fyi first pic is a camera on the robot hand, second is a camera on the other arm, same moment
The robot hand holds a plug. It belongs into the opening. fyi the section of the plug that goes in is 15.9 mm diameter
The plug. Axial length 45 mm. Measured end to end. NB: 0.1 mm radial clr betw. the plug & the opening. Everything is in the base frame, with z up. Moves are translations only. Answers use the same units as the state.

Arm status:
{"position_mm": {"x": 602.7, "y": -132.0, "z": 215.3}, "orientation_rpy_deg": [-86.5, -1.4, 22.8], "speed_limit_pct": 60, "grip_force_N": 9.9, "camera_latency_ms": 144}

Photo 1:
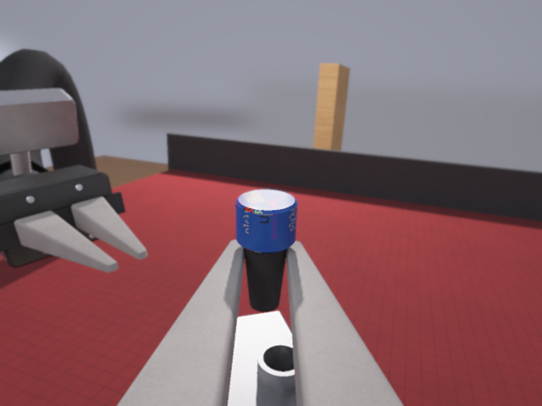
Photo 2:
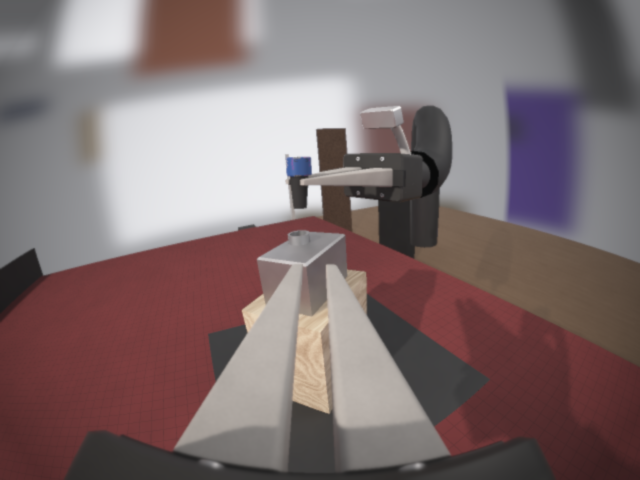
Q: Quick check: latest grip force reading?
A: 9.9 N

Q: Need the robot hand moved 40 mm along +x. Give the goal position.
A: {"x": 642.7, "y": -132.0, "z": 215.3}
